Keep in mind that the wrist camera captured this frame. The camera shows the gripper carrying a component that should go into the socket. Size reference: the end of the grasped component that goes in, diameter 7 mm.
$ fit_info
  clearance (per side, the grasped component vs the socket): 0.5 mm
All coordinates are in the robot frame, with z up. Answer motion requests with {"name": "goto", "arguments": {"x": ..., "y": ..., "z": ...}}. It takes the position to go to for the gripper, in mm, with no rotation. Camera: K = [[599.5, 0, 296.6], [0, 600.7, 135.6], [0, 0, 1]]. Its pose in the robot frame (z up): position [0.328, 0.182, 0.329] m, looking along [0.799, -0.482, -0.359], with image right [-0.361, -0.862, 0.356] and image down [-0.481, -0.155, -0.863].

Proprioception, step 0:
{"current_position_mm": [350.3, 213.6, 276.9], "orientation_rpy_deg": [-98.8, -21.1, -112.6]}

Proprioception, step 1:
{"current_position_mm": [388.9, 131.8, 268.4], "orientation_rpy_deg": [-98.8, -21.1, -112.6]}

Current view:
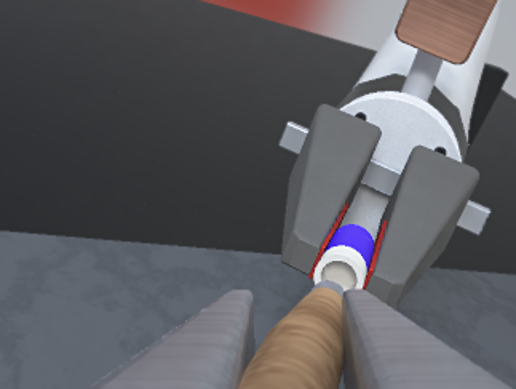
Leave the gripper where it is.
{"name": "goto", "arguments": {"x": 388.9, "y": 131.8, "z": 268.4}}
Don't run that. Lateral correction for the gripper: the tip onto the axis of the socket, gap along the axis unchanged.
{"name": "goto", "arguments": {"x": 388.2, "y": 131.7, "z": 265.2}}
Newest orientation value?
[-98.8, -21.1, -112.6]
